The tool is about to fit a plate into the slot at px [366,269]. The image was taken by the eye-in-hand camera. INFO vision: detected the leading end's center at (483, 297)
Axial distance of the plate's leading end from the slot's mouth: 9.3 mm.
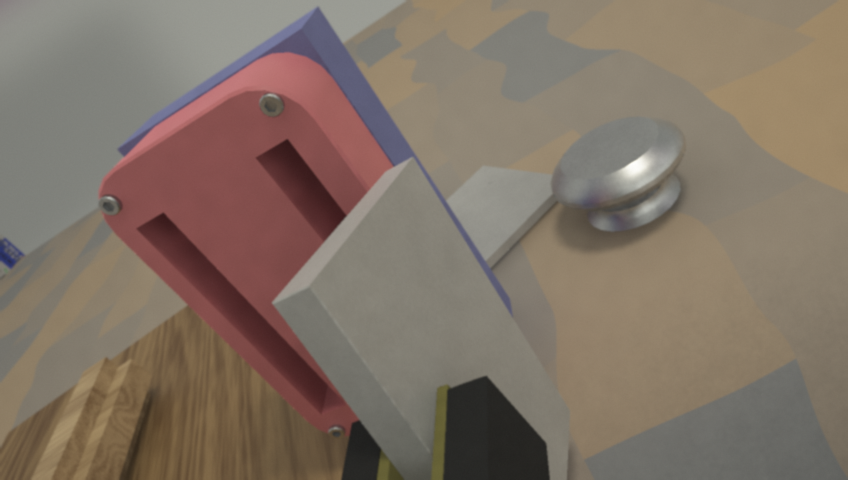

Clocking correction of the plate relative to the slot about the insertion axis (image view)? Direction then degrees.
CW 2 deg

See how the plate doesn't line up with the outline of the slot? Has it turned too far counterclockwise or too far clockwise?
counterclockwise

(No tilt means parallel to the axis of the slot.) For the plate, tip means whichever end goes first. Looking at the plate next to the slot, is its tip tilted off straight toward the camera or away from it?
Its tip is tilted off away from the camera.

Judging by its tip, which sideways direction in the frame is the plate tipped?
Right

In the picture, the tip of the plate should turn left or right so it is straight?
left
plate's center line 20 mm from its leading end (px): (465, 357)
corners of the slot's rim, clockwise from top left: (255, 157), (287, 138), (456, 358), (428, 370)
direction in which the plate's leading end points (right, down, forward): [0.24, -0.44, 0.86]
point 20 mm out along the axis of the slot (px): (356, 330)
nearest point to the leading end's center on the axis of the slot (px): (362, 295)
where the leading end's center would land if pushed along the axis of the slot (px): (480, 270)
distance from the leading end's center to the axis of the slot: 24.7 mm
